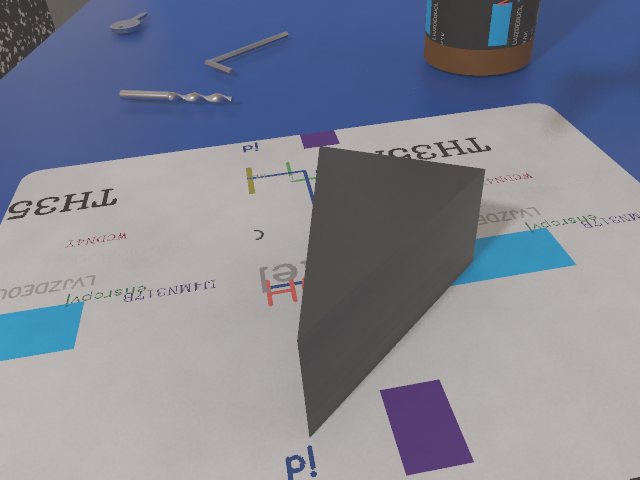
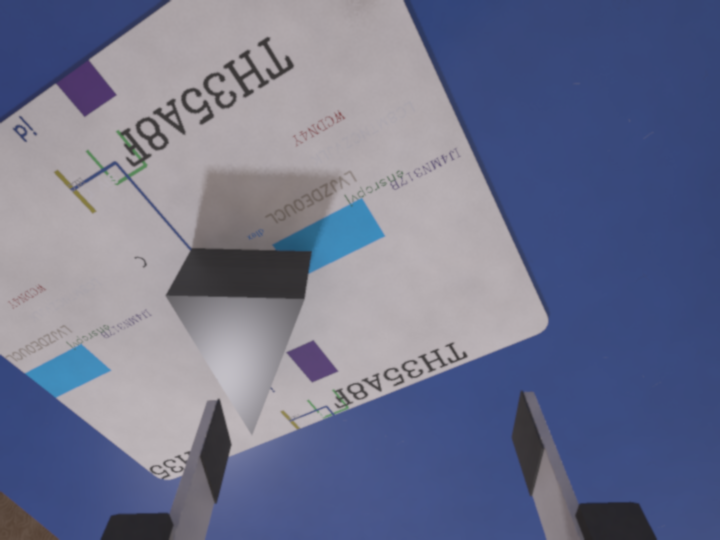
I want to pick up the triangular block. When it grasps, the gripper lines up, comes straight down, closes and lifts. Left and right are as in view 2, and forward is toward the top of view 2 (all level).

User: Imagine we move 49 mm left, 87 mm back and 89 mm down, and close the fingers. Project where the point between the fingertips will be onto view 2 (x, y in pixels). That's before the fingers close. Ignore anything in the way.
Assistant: (274, 399)

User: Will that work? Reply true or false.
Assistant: true
